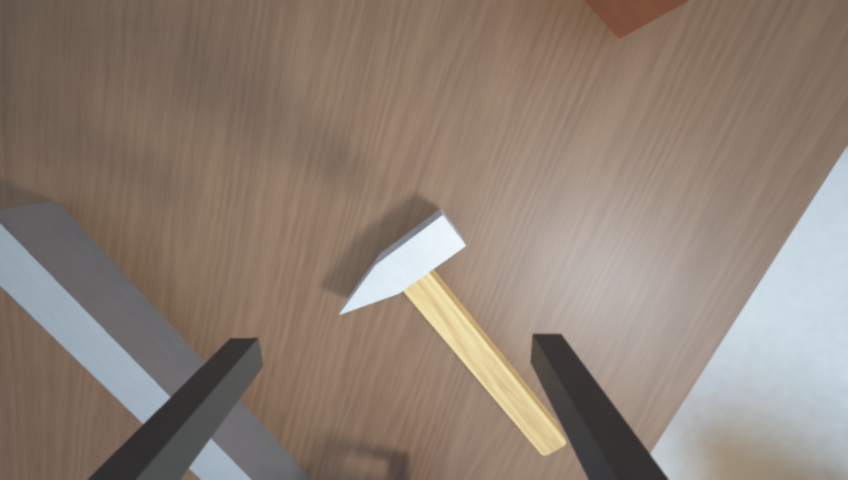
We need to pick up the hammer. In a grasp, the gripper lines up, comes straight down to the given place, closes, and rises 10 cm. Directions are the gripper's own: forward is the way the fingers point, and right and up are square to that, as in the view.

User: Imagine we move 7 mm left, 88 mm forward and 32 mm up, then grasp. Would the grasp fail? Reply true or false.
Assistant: true
